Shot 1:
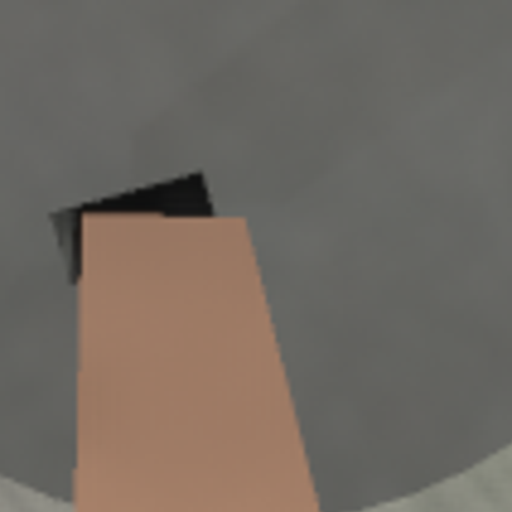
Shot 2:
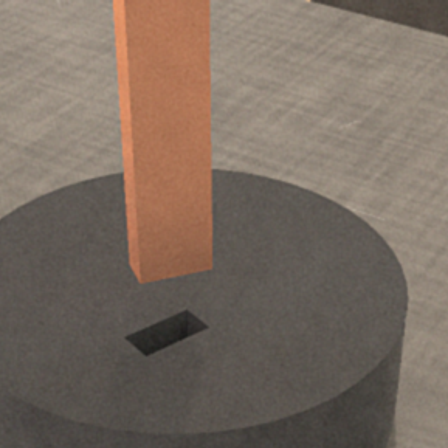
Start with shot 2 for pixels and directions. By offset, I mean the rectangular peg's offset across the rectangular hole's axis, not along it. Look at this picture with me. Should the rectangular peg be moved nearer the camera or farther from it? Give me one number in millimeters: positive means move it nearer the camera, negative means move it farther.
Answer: +3 mm
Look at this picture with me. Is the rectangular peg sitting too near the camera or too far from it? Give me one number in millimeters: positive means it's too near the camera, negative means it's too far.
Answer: -3 mm
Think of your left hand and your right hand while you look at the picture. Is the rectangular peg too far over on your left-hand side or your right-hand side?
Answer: It's too far over on the right-hand side.
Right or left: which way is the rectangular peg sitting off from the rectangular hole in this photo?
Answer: right
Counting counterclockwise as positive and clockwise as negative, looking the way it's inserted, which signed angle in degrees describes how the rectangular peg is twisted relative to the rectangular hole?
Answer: -17°
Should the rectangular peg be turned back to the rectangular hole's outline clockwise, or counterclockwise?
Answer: counterclockwise
